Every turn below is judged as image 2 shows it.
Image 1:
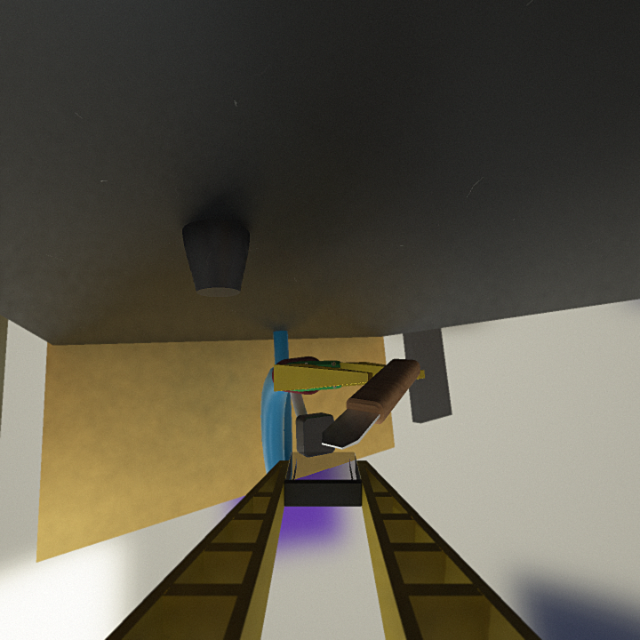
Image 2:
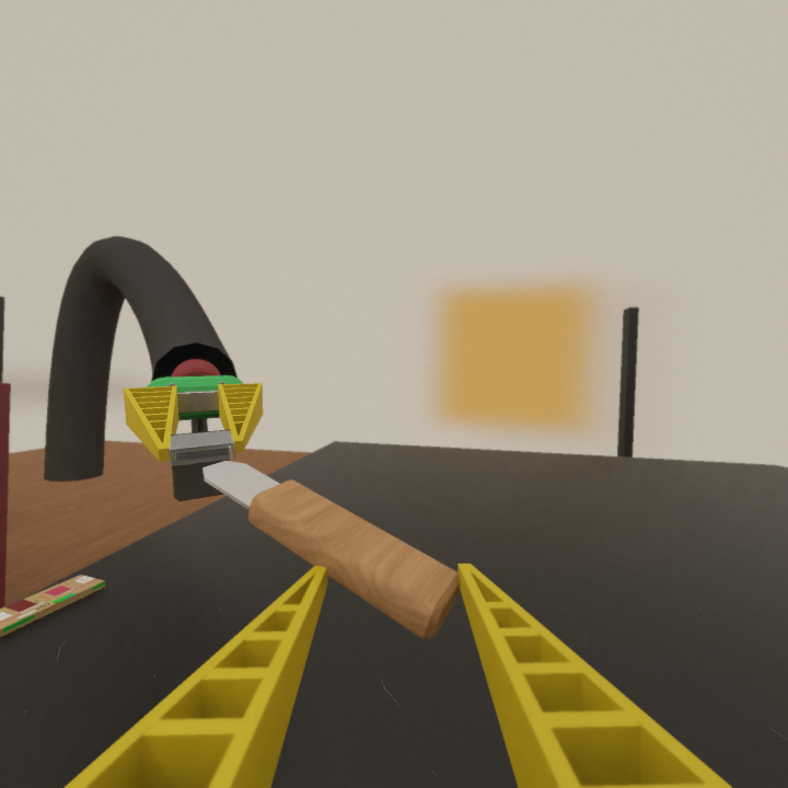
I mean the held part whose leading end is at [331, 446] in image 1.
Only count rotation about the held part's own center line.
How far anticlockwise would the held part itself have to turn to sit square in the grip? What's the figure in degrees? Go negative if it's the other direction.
22.6
